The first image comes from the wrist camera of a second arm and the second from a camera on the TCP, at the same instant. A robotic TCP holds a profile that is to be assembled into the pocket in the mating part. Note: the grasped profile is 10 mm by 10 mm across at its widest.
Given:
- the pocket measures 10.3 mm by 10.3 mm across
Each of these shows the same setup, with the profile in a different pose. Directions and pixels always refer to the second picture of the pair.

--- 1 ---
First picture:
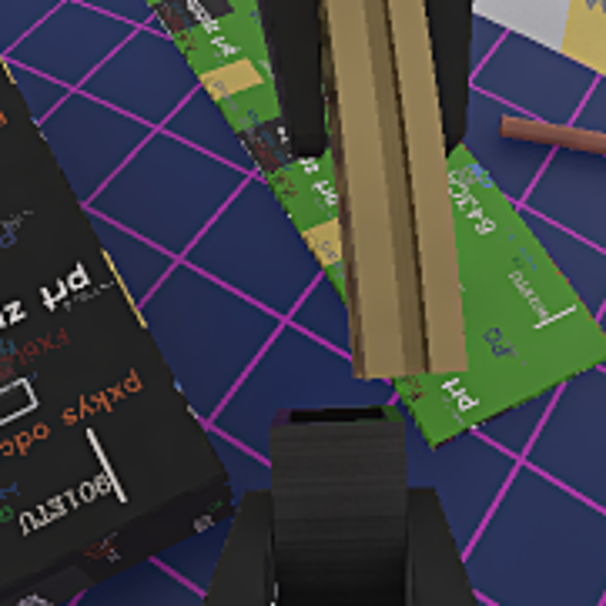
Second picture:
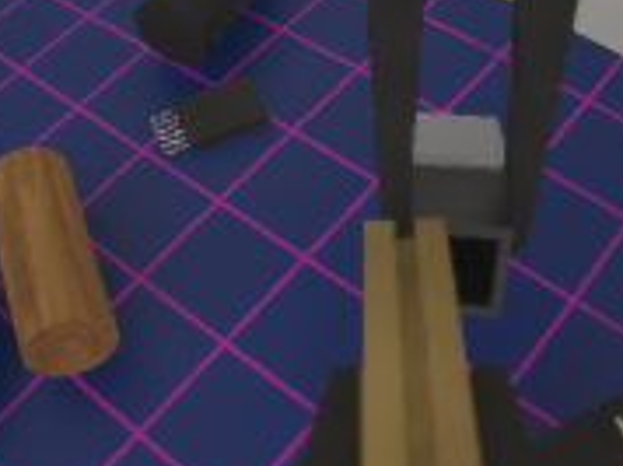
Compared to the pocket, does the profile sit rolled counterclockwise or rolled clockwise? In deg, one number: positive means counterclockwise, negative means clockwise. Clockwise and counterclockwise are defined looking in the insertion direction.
+6

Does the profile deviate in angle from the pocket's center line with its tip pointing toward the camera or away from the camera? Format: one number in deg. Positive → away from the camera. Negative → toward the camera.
-4

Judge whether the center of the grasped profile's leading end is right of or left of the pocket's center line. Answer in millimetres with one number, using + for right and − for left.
-6.8

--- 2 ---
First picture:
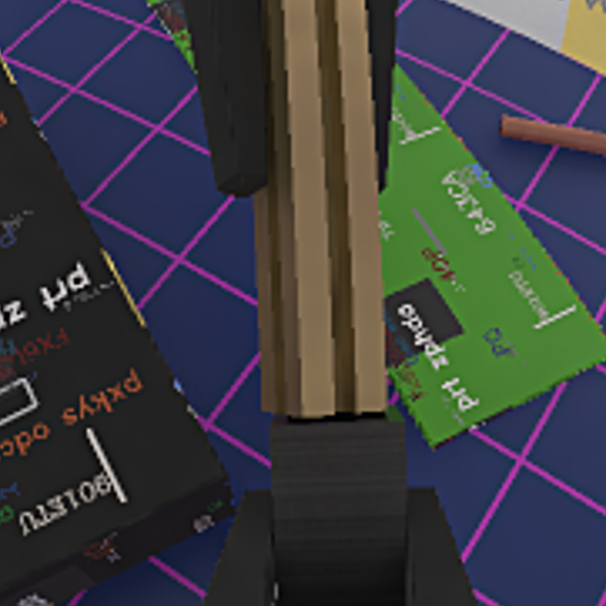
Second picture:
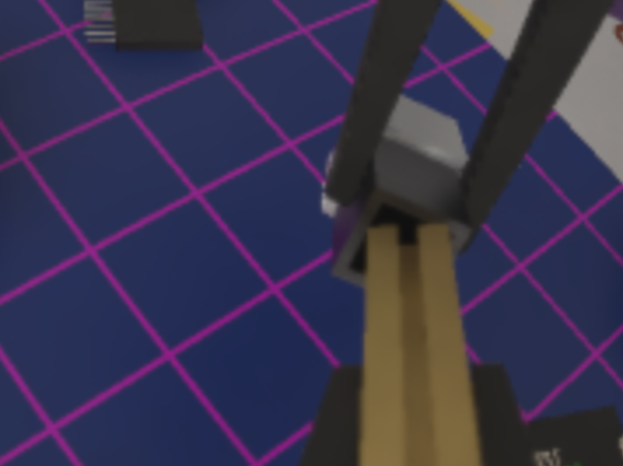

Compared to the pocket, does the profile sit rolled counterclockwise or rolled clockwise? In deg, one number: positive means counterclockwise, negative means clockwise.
+29

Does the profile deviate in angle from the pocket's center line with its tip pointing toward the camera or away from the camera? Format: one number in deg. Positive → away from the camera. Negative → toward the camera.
-2

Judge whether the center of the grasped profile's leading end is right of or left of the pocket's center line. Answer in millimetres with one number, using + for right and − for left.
+0.9

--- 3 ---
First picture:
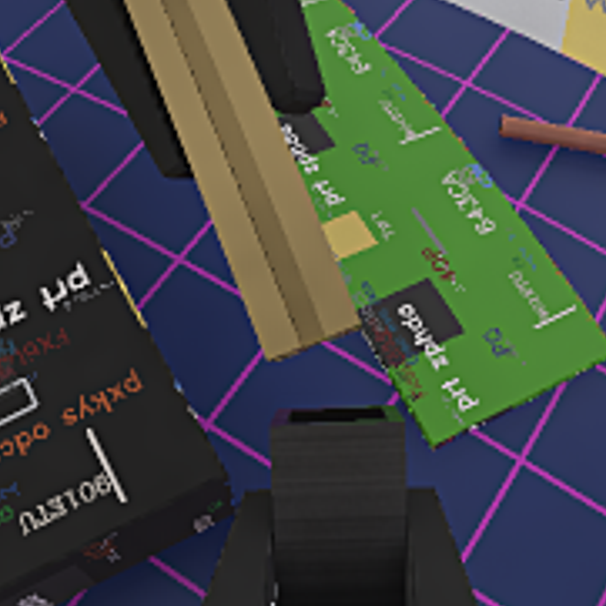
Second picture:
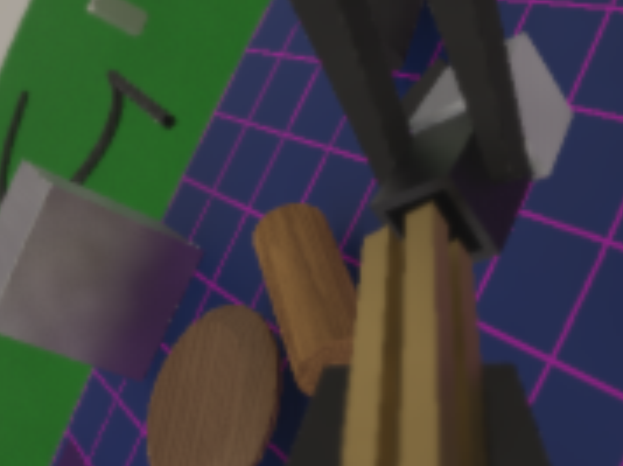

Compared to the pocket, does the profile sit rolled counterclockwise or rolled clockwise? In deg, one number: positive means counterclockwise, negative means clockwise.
-1

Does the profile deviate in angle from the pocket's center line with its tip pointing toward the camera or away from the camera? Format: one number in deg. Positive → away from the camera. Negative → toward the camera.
+13

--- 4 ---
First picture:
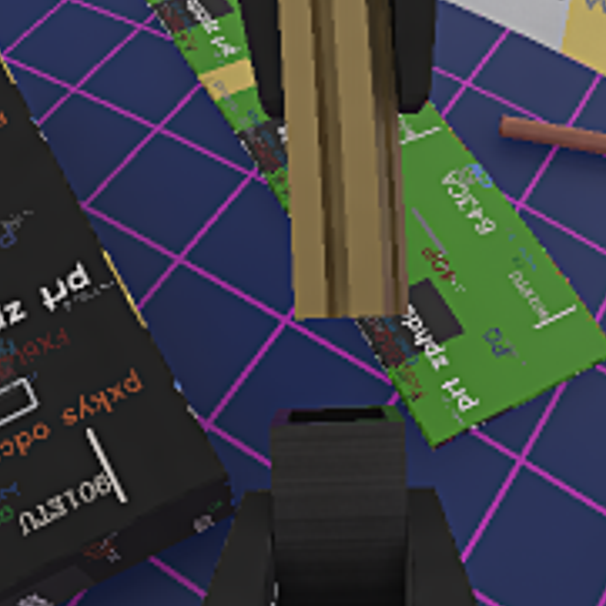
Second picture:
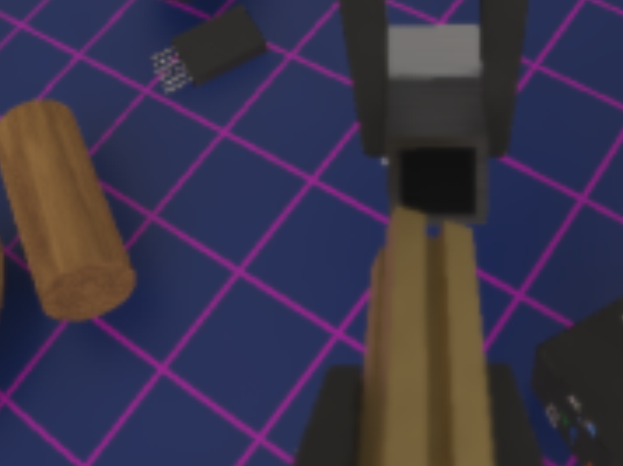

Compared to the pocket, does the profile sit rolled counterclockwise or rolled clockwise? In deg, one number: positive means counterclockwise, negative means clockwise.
-21

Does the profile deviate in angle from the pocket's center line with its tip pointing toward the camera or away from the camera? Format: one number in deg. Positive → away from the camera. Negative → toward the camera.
0

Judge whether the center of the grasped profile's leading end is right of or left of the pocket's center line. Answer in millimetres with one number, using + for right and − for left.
-2.4
